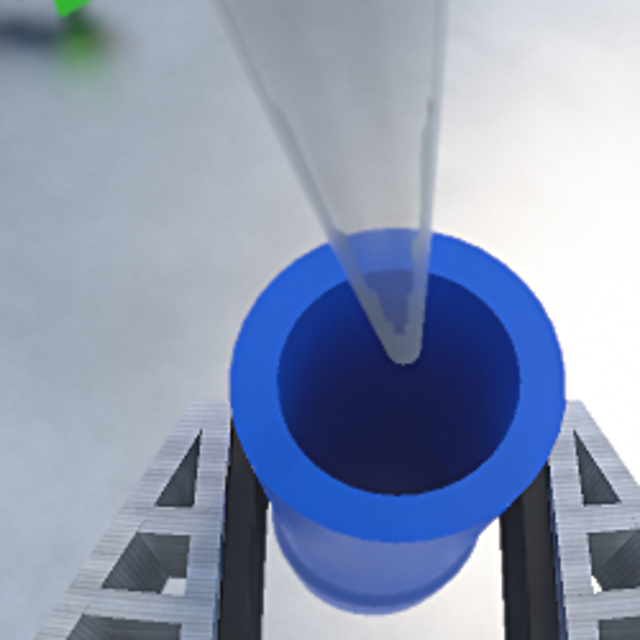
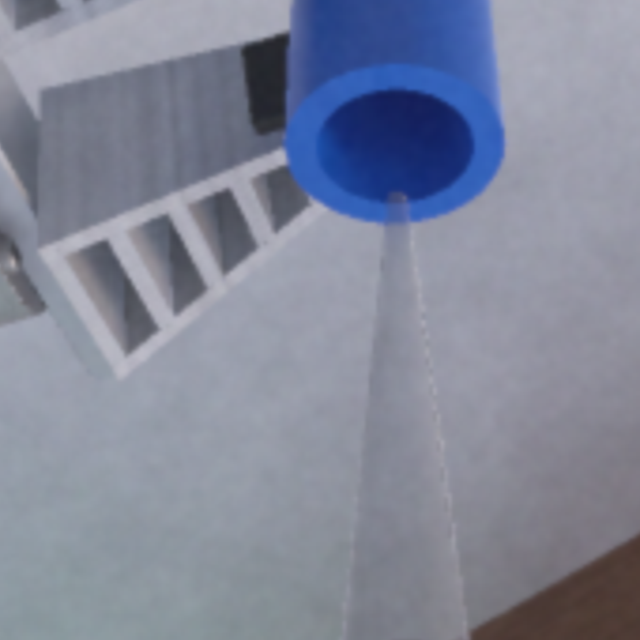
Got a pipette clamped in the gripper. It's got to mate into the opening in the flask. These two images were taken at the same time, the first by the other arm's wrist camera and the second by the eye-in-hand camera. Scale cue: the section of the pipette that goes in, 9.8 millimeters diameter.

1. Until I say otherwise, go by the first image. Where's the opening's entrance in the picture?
(399, 379)

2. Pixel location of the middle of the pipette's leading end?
(403, 348)

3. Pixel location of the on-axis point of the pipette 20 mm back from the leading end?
(375, 207)

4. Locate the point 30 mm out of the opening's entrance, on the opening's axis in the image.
(428, 187)

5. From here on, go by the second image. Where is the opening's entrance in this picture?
(395, 148)

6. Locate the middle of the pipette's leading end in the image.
(396, 199)

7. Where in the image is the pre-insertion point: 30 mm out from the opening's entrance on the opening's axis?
(401, 389)

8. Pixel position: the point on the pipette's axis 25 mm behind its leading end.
(400, 389)

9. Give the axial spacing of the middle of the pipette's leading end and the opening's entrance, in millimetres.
7.2

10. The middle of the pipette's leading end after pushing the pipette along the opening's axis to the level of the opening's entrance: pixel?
(395, 148)

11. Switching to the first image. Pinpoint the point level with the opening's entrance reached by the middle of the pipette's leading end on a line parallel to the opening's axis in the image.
(399, 379)

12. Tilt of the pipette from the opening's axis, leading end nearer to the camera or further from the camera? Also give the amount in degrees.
0°

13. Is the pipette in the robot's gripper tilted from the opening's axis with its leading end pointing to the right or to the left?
Right

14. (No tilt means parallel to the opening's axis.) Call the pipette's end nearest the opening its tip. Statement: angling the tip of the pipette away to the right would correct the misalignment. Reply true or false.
false

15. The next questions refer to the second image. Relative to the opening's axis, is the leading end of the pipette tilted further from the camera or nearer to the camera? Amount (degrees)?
6° further

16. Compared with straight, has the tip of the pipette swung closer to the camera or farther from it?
farther
